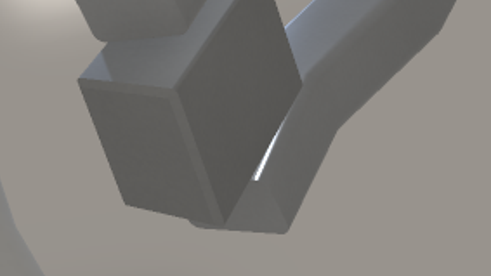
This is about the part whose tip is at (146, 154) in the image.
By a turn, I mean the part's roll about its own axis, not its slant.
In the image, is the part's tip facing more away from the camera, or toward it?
Toward

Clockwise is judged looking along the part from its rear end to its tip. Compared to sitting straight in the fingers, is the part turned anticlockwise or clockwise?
Anticlockwise
